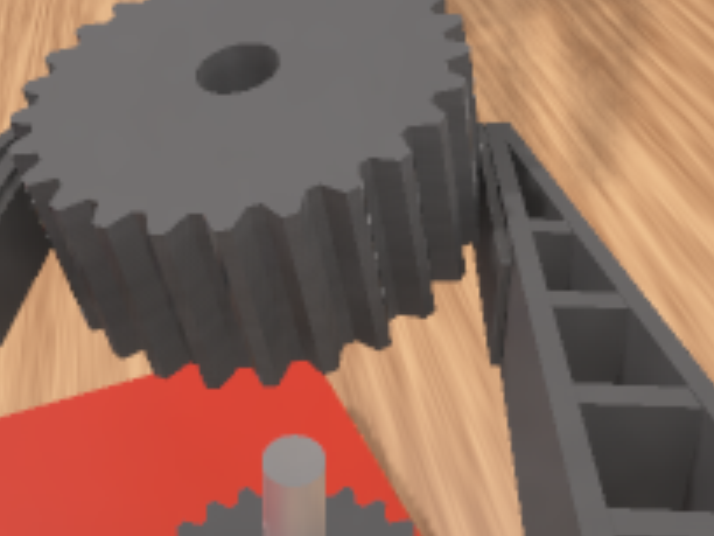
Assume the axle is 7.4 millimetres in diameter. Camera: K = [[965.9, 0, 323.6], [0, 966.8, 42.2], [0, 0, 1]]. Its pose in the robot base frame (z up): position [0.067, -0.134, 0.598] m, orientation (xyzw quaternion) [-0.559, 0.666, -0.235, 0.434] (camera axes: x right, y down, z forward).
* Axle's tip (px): (293, 460)
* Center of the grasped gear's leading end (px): (276, 211)
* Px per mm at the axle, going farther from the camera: 7.0
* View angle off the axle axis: 42.4°
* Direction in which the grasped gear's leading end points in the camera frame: [0.17, 0.83, 0.54]
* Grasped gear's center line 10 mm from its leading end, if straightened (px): (274, 127)
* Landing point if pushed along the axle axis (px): (279, 439)

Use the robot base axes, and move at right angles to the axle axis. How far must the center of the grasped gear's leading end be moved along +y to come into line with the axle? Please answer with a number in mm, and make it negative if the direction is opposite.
-1.8

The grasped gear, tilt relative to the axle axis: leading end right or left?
Right

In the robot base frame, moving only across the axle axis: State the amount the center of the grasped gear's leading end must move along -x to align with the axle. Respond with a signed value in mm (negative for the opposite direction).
+3.0

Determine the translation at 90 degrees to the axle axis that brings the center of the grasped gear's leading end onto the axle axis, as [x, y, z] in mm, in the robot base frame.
[-3.0, -1.8, -0.2]

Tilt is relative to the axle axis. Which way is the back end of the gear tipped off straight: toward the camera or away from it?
The back end is tipped toward the camera.

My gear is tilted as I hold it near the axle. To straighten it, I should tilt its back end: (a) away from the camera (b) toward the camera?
a

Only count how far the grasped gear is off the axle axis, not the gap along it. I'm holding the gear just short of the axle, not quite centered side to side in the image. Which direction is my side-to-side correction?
Rightward.

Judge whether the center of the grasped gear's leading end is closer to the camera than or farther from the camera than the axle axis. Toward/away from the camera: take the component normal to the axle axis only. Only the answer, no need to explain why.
Farther

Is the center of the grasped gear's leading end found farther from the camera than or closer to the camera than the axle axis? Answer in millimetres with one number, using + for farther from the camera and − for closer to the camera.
+3.1

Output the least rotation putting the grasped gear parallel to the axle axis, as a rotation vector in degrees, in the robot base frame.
[10, 9, 1]
